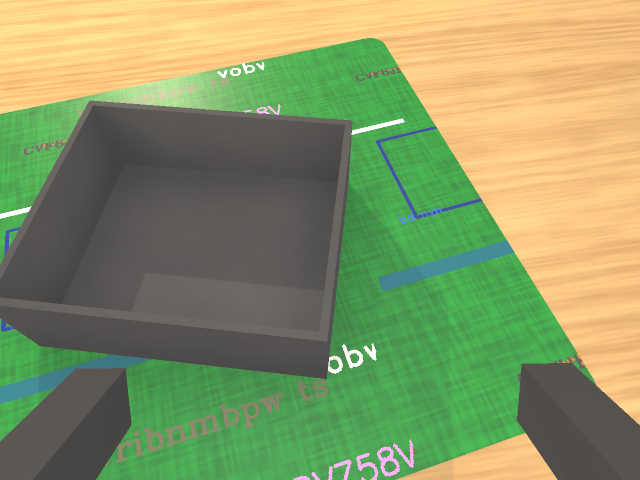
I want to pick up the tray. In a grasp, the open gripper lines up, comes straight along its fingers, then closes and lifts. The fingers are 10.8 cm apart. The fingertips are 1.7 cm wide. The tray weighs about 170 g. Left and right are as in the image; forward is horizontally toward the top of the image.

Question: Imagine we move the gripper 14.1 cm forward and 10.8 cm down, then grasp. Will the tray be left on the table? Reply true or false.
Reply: false
